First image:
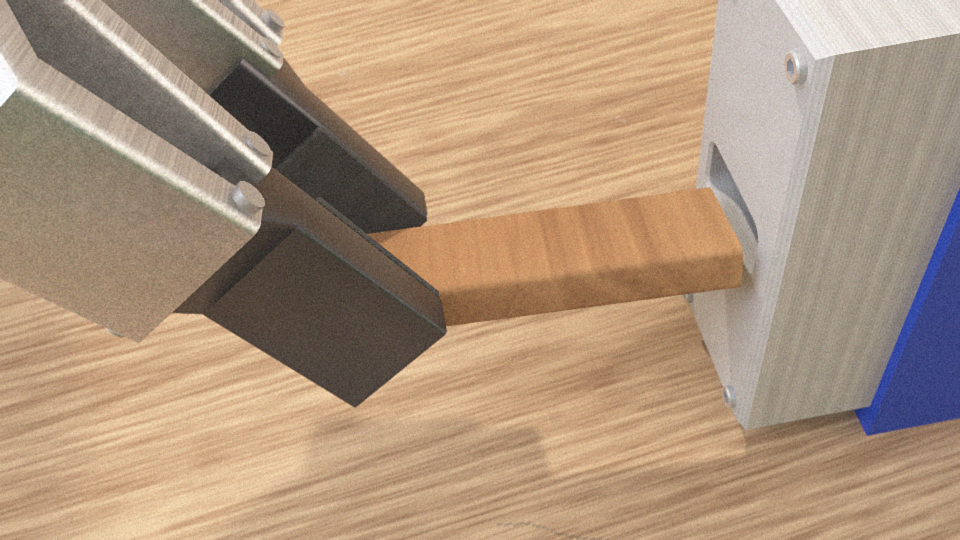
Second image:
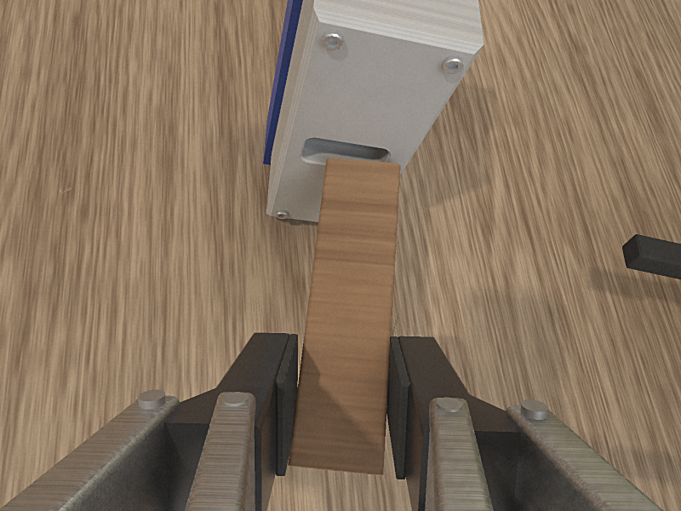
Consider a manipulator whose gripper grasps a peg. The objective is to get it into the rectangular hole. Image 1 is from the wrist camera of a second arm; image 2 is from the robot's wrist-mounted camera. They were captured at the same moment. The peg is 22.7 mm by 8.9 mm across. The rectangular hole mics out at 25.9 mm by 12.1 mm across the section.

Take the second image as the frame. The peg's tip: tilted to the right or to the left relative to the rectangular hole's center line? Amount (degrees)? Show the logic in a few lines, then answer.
Tip at (362, 168)
50 mm back along its center line: (348, 324)
If it were straight, that would be at (362, 325)
The difference has a component of 13.7 px to the left
At about 3.69 px/mm, that's 13.7 / 3.69 = 3.7 mm
Its rear end leans asin(3.7 / 50) = 4° that way, so its tip points to the right
Answer: 4° right
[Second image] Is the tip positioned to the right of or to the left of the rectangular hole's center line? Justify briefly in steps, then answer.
Tip at (362, 168), rectangular hole at (344, 155)
Gap along the axis ≈ 3.0 mm
Pushed straight in, it lands at (362, 160)
Its miss has a component of 18.1 px to the right
Scale that way ≈ 3.22 px/mm
Offset = 18.1 / 3.22 = 5.6 mm
Answer: right
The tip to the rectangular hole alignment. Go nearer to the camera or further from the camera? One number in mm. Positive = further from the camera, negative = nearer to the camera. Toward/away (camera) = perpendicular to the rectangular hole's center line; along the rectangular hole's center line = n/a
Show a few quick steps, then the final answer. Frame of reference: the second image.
The second image: tip at (362, 168), rectangular hole at (344, 155)
The first image: tip at (724, 235), rectangular hole at (730, 206)
Let g be the gap along the axis, d the offset away from the second image's camera, and s the offset to the right in the second image
s ≈ 5.6 mm
In the second image it looks 3.8 mm out along the axis: 0.82 g + 0.57 d - 0.01 s = 3.8
In the first image it looks 5.1 mm across the axis (down is positive): 0.84 d + 0.55 s = 5.1
Solving: g = 3.0 mm, d = 2.4 mm
Answer: -2.4
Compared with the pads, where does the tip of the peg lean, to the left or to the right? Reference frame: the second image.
right
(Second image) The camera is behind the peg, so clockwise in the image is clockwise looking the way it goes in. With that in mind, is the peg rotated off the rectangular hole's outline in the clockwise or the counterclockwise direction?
It's rotated off in the counterclockwise direction.
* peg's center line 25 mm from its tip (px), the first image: (591, 253)
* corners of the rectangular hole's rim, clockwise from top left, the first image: (711, 138), (758, 232), (749, 277), (705, 183)
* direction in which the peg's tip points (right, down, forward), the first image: [0.99, -0.13, -0.02]
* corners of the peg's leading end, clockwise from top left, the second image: (326, 157), (401, 163), (398, 179), (326, 173)
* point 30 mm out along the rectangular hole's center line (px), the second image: (343, 244)
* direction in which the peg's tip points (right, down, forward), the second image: [0.09, -0.91, 0.40]
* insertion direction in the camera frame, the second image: [0.02, -0.92, 0.40]
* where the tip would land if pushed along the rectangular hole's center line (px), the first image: (740, 232)
